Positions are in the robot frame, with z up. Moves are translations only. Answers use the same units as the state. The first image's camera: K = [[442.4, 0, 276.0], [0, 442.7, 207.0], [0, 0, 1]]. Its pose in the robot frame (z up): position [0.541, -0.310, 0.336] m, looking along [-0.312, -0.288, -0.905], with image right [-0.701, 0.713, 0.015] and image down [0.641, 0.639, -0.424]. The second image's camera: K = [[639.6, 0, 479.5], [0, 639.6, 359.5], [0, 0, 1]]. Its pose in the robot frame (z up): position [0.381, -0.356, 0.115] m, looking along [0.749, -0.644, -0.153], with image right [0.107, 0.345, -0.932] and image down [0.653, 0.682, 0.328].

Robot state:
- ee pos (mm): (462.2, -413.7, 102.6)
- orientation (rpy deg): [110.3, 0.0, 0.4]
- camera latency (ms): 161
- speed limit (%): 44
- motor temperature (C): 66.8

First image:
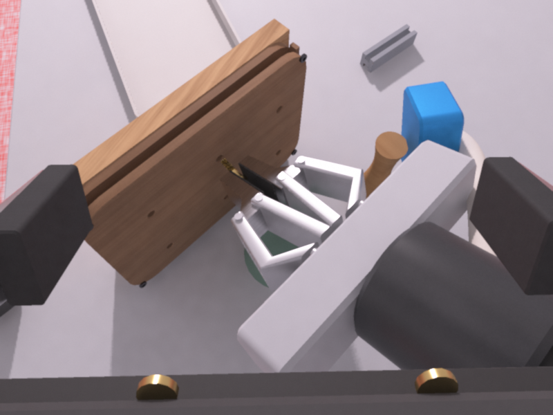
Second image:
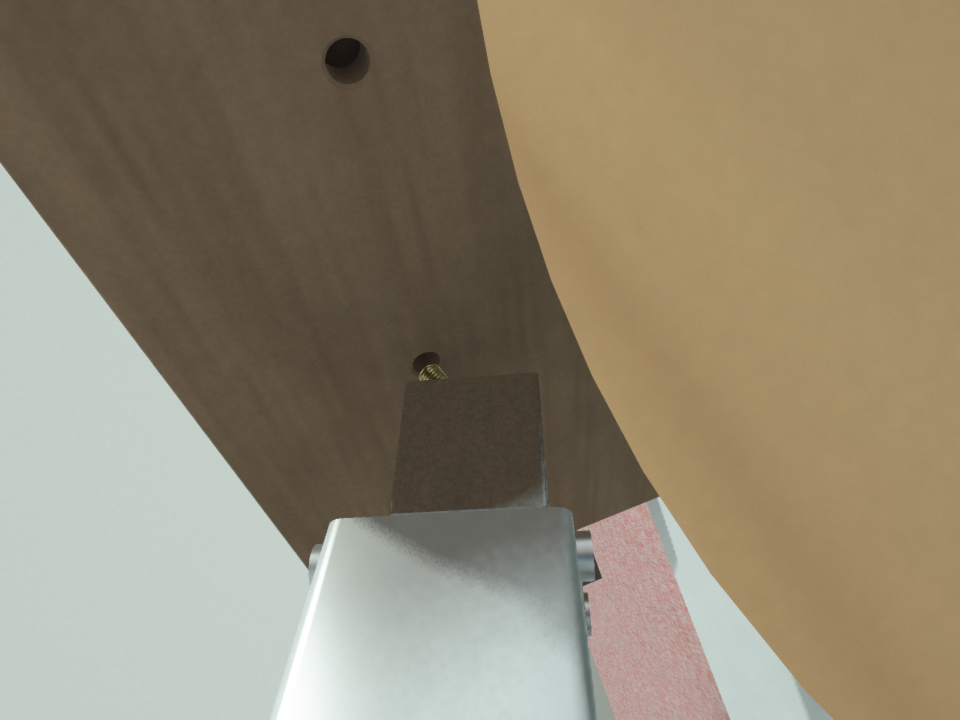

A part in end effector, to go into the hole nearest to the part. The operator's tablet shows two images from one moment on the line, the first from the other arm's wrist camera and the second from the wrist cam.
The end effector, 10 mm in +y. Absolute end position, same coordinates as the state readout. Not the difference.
(462.2, -403.7, 102.6)
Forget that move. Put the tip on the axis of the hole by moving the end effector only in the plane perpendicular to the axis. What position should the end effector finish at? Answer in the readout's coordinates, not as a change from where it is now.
(462.8, -413.7, 102.3)
